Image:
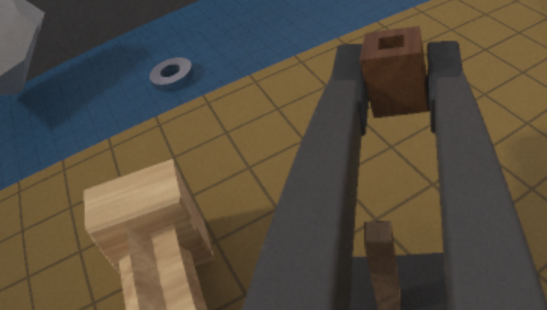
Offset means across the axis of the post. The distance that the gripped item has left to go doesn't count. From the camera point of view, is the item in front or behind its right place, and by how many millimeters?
Behind, 43.9 mm

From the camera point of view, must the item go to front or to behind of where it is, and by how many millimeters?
To front, 43.9 mm

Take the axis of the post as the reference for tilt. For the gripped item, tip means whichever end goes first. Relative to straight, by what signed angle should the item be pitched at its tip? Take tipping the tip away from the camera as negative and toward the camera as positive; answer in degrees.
-6°

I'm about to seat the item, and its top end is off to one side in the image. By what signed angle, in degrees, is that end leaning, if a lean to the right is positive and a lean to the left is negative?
-6°

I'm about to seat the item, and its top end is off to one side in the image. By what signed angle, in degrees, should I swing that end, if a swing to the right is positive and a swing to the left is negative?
6°

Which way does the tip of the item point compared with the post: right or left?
Right

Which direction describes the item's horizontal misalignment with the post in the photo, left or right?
Right

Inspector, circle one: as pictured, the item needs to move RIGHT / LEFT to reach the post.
Left

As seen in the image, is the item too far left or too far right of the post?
Too far right
